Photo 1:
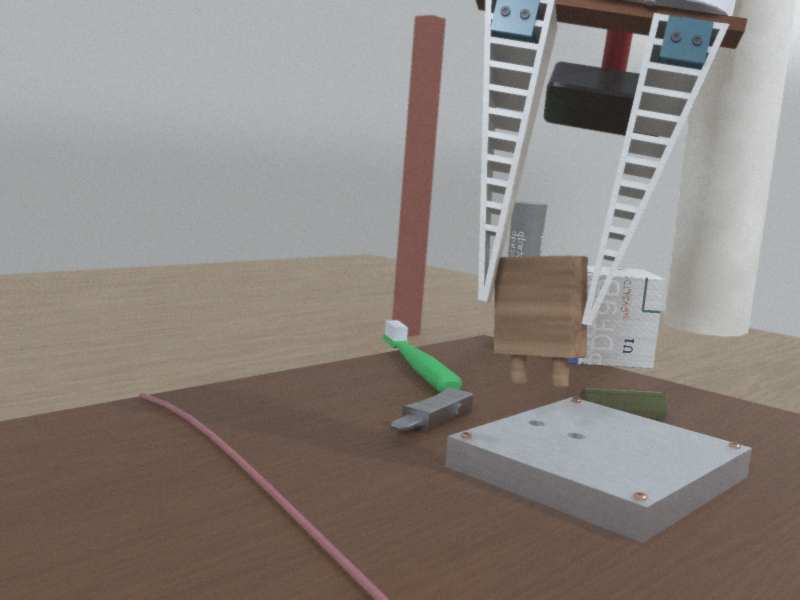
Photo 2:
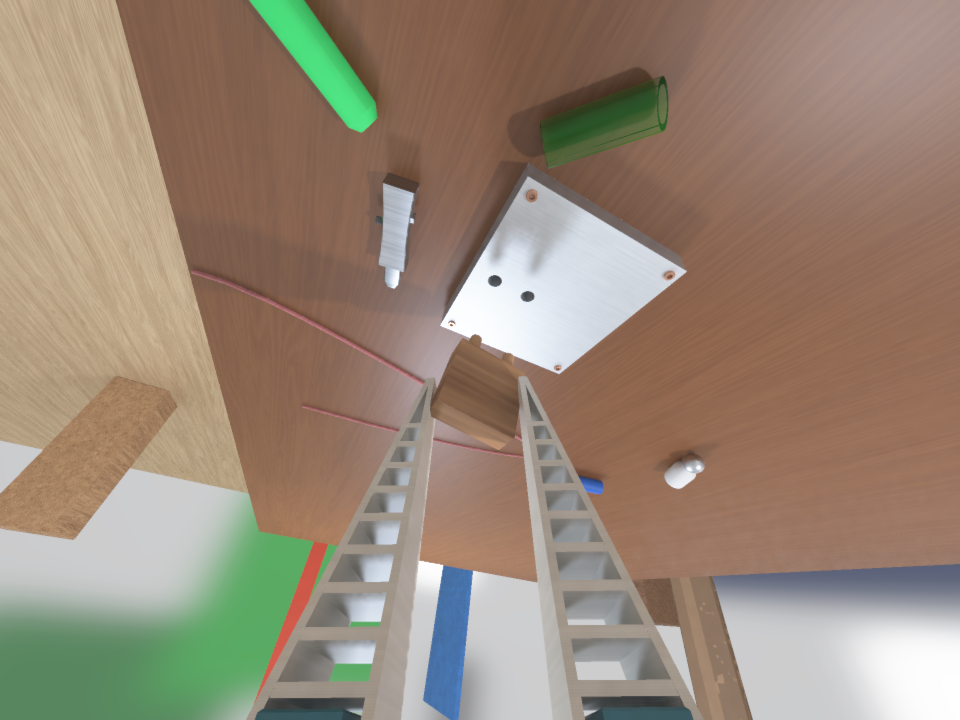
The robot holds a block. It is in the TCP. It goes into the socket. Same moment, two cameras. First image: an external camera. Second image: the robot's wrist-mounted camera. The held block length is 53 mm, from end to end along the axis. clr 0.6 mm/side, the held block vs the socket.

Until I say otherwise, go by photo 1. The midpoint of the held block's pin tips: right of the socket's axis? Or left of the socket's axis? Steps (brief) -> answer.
Tip at [539, 384], socket at [556, 429]
Gap along the axis ≈ 24.5 mm
Pushed straight in, it lands at [533, 441]
Its miss has a component of 21.7 px left
Scale that way ≈ 2.36 px/mm
Offset = 21.7 / 2.36 = 9.2 mm
Answer: left
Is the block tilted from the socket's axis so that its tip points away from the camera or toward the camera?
toward
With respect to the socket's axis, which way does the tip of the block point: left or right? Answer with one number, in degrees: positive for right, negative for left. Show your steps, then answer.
Tip at [539, 384]
50 mm back along its center line: [540, 264]
If it were straight, that would be at [552, 265]
The difference has a component of 12.3 px left
At about 2.47 px/mm, that's 12.3 / 2.47 = 5.0 mm
Its back end leans asin(5.0 / 50) = 6° that way, so its tip points right
Answer: +6
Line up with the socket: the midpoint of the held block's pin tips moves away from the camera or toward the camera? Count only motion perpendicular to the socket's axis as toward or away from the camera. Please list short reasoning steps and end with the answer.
Photo 1: tip at [539, 384], socket at [556, 429]
Photo 2: tip at [492, 347], socket at [511, 289]
Let g be the gap along the axis, d the offset away from photo 1's camera, and s the offset to the right in photo 1
s ≈ -9.2 mm
In photo 1 it looks 17.3 mm out along the axis: 0.95 g + 0.3 d = 17.3
In photo 2 it looks 31.4 mm out along the axis: 0.63 g - 0.78 d - 0.04 s = 31.4
Solving: g = 24.5 mm, d = -20.0 mm
Answer: away
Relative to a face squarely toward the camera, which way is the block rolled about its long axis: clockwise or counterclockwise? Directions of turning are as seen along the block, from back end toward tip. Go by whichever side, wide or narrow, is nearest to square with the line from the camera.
clockwise
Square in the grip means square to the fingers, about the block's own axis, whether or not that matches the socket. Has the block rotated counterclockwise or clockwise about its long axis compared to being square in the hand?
clockwise
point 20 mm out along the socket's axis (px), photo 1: [561, 385]
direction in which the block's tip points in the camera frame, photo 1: [-0.01, 1.00, 0.01]
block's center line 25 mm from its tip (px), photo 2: [483, 380]
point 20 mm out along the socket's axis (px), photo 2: [509, 314]
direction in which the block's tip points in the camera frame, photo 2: [0.21, -0.66, 0.72]
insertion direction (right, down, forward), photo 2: [0.10, -0.78, 0.62]
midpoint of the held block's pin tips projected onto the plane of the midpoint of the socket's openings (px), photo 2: [496, 316]
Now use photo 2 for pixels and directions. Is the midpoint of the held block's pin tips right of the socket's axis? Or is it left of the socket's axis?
left
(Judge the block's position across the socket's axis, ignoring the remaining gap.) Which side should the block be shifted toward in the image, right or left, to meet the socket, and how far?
Right, 7.3 mm
